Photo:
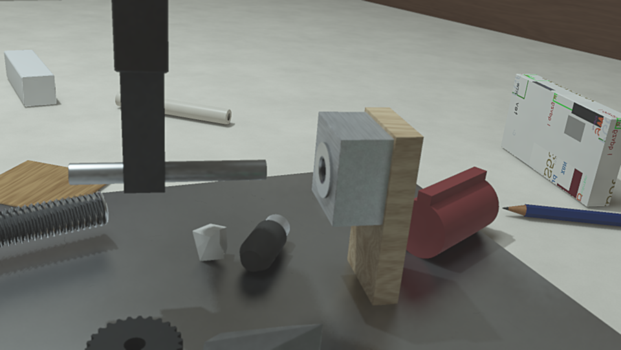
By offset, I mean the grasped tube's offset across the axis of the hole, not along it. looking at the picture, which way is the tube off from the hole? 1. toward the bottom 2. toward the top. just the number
2

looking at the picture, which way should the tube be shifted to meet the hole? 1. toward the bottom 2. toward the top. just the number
1
